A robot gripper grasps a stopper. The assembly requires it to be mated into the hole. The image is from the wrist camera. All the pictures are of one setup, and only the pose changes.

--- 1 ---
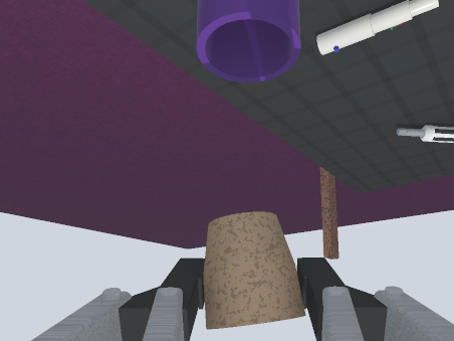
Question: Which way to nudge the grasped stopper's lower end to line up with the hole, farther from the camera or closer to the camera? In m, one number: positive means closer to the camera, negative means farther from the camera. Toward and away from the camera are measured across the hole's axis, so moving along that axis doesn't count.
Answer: 0.0053

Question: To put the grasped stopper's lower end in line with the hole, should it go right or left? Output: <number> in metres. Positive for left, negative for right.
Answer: -0.0022

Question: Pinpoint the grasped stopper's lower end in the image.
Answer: (242, 221)

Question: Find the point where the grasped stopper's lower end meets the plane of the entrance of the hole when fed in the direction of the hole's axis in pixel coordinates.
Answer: (242, 61)

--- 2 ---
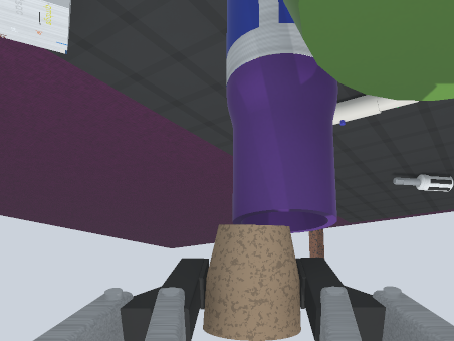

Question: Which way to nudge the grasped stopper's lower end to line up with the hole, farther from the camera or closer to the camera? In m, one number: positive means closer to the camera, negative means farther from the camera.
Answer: -0.0098

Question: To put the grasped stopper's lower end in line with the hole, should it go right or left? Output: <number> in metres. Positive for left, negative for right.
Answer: -0.0100

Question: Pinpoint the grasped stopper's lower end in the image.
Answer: (254, 225)

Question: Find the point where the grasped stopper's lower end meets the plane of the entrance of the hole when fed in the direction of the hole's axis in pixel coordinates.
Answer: (254, 216)

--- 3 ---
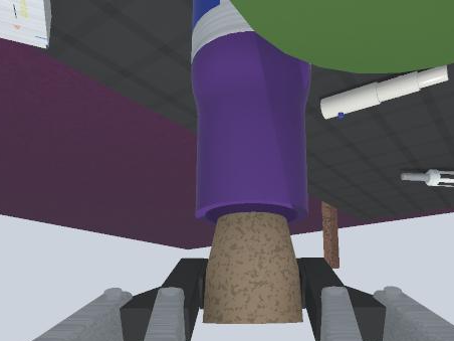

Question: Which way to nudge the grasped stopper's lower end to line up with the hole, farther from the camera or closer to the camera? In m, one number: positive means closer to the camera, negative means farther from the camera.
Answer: 0.0039

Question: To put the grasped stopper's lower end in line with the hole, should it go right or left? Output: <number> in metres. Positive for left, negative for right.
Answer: 0.0000

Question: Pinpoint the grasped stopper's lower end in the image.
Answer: (251, 220)

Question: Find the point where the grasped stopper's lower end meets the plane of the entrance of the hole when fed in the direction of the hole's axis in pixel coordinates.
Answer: (251, 219)

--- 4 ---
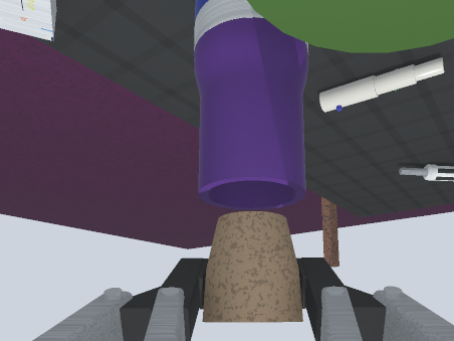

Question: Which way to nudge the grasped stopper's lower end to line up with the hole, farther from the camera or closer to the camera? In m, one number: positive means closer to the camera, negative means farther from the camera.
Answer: 0.0000

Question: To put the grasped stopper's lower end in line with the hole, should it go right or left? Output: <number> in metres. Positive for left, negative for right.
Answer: 0.0000

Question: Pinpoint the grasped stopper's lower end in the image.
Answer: (252, 220)

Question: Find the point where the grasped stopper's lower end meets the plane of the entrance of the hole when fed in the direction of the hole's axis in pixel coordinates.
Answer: (252, 195)

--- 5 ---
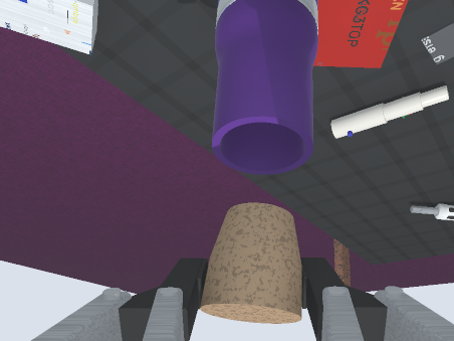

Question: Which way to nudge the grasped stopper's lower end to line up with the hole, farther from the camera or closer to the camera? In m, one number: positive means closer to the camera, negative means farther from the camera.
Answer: 0.0028

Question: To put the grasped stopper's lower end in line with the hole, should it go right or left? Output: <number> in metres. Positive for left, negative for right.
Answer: 0.0002

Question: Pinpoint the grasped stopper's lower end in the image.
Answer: (260, 217)

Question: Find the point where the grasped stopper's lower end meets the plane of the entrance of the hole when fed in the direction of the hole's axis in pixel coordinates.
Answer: (262, 153)

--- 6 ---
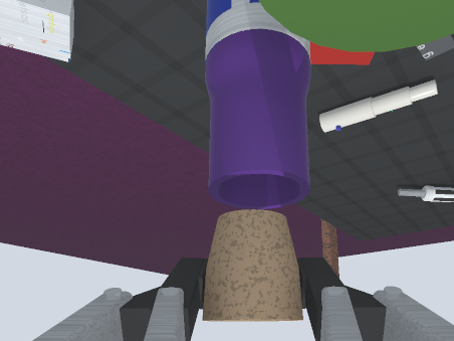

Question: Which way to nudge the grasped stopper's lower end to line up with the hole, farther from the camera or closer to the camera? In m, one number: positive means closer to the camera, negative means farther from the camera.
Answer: -0.0057

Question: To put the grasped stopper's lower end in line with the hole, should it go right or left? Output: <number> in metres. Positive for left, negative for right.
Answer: -0.0025

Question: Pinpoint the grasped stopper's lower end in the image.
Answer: (252, 219)

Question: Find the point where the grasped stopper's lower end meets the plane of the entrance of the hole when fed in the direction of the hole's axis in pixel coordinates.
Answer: (251, 185)

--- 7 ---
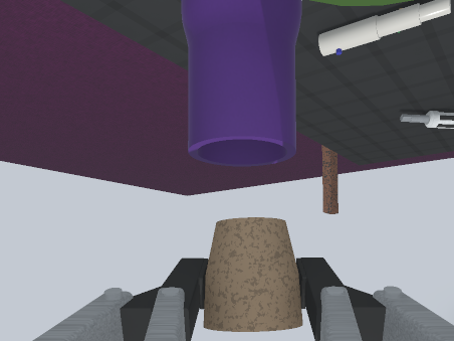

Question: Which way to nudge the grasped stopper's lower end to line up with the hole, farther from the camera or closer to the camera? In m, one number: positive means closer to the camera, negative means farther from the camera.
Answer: -0.0016

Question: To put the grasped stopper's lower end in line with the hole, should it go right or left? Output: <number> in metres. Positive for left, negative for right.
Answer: 0.0027

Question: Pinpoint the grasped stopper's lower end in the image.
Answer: (250, 222)

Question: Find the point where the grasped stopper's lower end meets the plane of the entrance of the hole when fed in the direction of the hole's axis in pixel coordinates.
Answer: (250, 151)
